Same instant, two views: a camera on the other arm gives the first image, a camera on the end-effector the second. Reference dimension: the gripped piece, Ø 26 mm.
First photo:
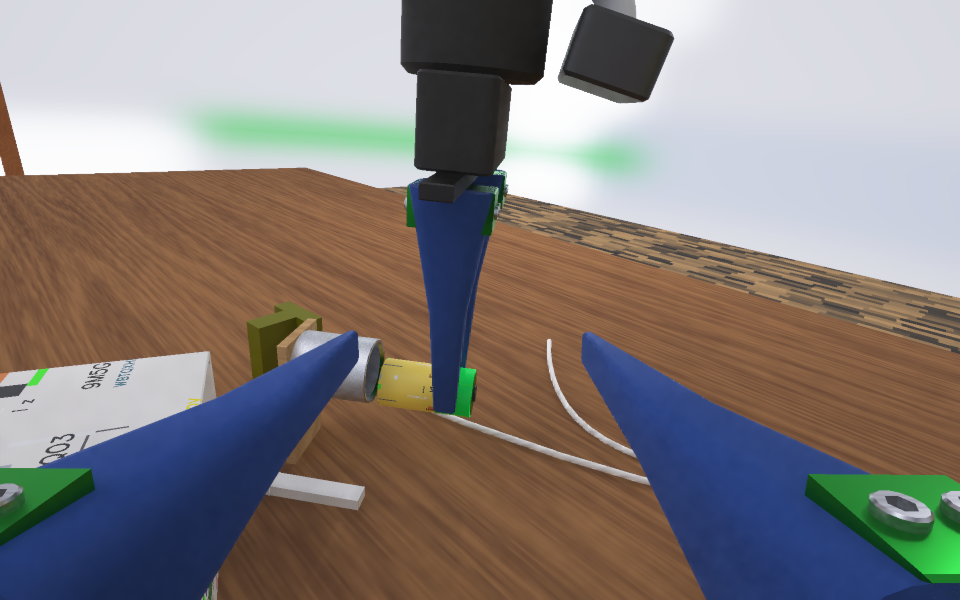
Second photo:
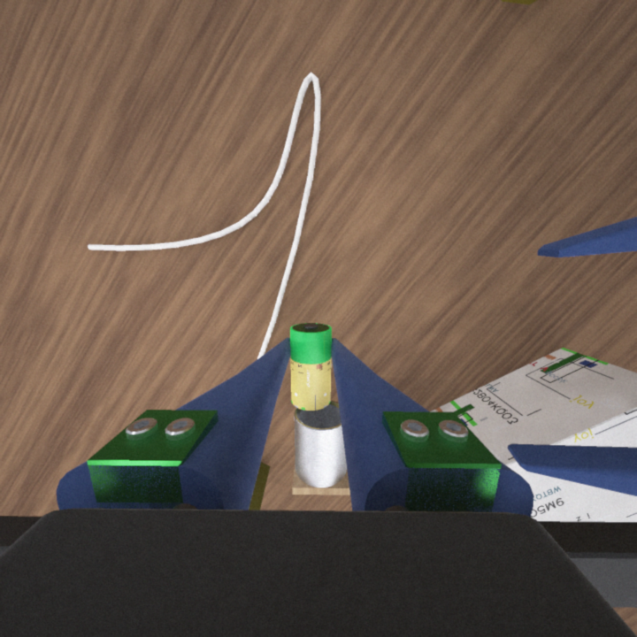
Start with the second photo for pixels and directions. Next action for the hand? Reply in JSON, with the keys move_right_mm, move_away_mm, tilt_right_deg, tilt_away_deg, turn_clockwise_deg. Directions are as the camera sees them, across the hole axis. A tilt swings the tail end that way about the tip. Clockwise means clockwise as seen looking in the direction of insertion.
{"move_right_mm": 6.8, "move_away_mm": -10.1, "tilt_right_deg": 0, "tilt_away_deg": 0, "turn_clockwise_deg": 0}

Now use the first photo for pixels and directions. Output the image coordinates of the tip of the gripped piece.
(384, 381)

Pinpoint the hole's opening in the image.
(375, 370)

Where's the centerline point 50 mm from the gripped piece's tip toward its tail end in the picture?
(473, 393)

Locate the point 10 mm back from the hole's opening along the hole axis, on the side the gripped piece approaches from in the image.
(393, 373)

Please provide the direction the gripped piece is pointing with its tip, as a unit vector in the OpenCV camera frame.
[-0.99, -0.12, 0.08]

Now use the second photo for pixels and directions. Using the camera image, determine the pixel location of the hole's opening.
(321, 412)

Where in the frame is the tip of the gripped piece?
(311, 399)

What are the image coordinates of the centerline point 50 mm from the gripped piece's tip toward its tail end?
(310, 327)

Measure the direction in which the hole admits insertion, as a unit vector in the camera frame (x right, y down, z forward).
[0.00, 0.97, 0.22]

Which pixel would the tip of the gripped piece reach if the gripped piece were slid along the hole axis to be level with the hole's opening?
(311, 403)

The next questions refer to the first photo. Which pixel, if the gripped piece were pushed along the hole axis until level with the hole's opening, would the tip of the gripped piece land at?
(378, 380)
